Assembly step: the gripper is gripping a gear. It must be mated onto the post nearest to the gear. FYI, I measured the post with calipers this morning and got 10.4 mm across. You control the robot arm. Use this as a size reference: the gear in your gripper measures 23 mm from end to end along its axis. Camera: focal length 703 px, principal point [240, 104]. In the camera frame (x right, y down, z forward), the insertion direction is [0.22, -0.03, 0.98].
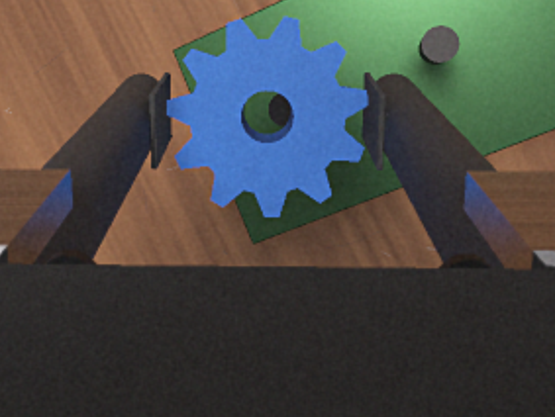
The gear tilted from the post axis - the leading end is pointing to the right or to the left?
left
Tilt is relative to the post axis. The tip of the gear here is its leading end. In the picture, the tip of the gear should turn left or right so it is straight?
right
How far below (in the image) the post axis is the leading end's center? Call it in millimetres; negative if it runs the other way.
-0.8
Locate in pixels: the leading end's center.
[267, 111]
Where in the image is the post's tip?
[285, 109]
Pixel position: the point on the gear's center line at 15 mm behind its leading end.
[267, 114]
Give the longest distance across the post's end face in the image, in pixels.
35 px
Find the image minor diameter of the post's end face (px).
34 px
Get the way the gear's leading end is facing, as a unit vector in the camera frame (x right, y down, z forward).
[0.04, -0.05, 1.00]
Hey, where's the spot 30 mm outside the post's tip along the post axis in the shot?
[267, 114]
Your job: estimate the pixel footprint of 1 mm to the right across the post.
3.3
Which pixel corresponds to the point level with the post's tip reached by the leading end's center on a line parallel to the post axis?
[285, 106]
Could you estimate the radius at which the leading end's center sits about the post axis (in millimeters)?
0.8 mm
